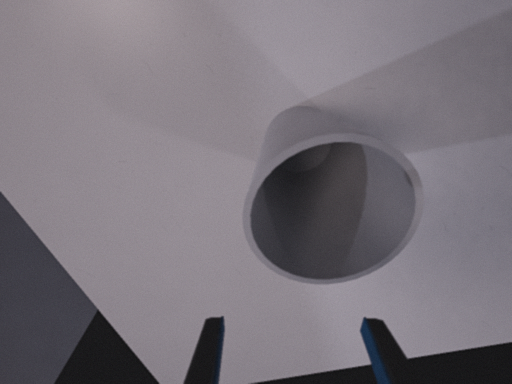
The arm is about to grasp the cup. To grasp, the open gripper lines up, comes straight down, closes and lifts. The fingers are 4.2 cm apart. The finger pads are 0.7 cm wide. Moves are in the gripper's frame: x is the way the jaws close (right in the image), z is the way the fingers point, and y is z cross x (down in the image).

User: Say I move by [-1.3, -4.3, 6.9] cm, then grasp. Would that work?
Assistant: No
